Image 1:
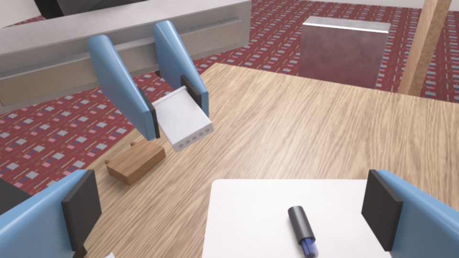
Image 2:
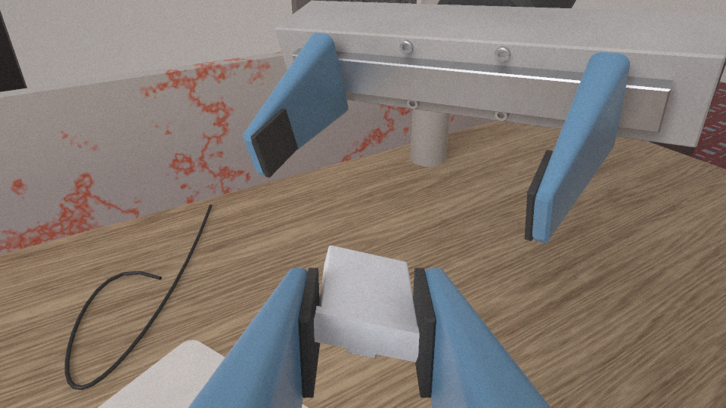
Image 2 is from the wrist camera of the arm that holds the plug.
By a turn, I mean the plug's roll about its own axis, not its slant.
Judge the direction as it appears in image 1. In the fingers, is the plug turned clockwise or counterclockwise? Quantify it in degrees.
Counterclockwise, 14°
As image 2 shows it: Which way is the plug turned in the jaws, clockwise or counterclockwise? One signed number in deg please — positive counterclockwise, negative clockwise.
-14
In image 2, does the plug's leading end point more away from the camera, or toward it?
Away
